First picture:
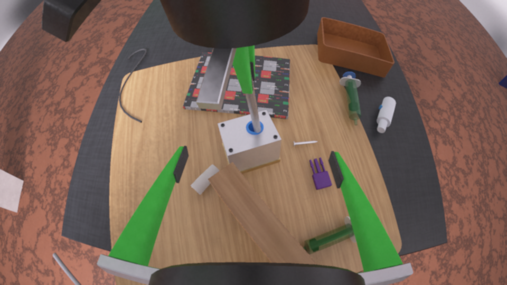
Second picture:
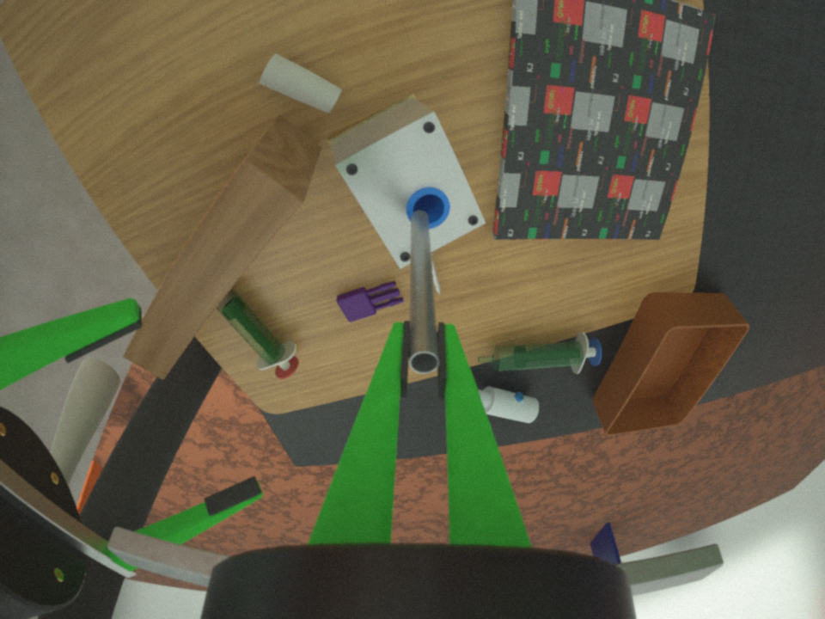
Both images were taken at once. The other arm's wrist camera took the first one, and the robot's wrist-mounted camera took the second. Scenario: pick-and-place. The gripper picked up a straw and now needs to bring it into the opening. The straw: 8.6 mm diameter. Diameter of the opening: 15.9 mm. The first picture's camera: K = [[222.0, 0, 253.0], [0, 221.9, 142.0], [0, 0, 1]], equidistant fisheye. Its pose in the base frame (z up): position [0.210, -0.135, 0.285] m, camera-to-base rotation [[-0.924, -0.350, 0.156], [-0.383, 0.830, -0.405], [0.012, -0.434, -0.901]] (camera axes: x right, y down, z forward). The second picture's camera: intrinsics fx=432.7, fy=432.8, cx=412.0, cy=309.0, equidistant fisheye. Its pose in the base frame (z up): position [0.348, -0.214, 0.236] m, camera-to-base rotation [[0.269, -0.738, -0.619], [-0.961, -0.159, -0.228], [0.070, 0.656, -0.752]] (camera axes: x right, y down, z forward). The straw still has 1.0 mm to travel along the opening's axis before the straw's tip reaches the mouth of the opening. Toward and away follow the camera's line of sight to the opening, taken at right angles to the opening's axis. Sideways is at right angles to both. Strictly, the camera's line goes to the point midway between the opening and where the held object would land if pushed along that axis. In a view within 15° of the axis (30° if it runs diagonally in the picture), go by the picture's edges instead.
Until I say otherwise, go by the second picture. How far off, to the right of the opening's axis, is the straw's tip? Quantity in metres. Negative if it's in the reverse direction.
-0.006

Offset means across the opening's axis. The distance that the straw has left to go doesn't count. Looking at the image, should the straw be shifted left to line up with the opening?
No

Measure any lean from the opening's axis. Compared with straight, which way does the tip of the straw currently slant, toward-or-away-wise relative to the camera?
Away from the camera

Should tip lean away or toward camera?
toward

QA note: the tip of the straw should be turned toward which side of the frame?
Left

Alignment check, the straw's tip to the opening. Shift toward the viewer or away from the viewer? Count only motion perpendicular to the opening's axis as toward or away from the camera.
Toward

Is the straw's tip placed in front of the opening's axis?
No
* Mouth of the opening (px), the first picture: (254, 126)
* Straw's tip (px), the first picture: (257, 129)
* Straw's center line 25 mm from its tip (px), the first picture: (255, 119)
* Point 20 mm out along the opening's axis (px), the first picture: (254, 115)
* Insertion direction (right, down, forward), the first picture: [0.04, 0.57, 0.82]
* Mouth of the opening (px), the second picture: (428, 209)
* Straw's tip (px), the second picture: (419, 218)
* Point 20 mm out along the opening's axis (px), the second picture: (439, 226)
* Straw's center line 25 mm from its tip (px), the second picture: (420, 240)
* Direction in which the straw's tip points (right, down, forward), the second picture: [0.00, -0.57, 0.82]
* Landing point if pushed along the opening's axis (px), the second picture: (419, 217)
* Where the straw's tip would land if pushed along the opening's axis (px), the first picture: (257, 130)
